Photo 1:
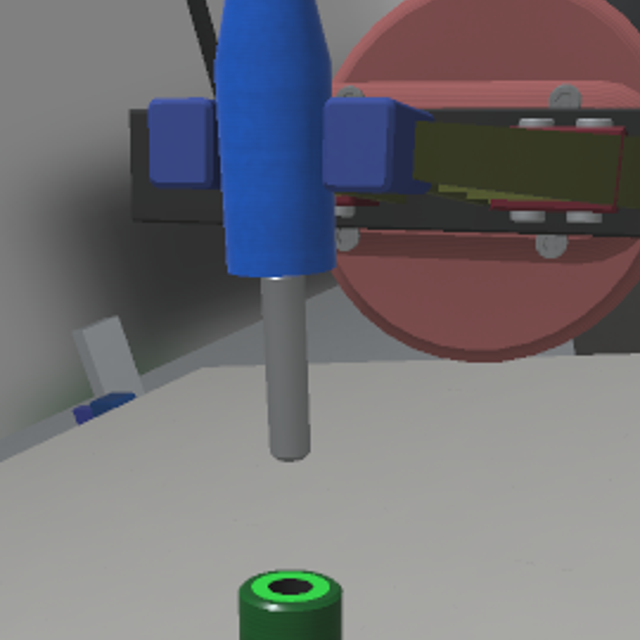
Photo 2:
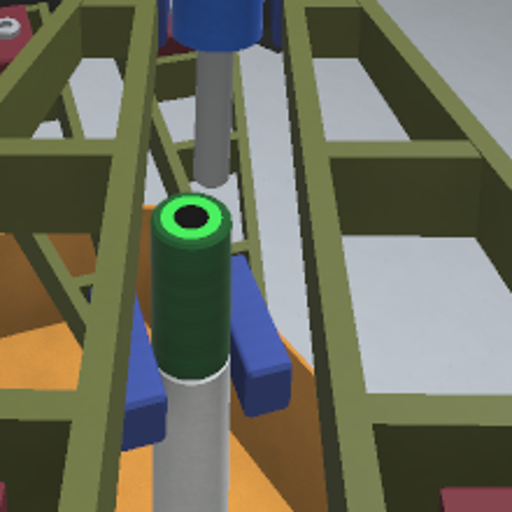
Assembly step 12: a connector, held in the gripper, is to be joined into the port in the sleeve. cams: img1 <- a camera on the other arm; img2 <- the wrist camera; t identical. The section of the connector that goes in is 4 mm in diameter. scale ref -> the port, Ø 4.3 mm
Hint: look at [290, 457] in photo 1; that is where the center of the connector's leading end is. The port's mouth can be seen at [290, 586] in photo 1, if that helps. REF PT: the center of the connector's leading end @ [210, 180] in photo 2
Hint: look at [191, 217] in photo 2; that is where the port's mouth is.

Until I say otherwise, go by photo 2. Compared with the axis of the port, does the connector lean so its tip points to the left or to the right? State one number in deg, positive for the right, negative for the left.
-1.5

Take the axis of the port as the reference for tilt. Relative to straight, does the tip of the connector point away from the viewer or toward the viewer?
toward

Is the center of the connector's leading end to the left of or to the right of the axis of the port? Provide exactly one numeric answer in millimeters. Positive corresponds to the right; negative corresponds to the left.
+2.3

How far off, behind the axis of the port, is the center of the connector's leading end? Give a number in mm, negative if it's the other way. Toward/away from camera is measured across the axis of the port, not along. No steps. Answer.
-7.2
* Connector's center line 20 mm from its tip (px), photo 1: [280, 245]
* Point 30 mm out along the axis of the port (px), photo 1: [290, 257]
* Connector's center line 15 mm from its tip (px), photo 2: [215, 56]
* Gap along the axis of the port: 10.6 mm
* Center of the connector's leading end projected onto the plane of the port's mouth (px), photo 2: [210, 261]
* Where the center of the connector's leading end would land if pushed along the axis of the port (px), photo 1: [290, 559]
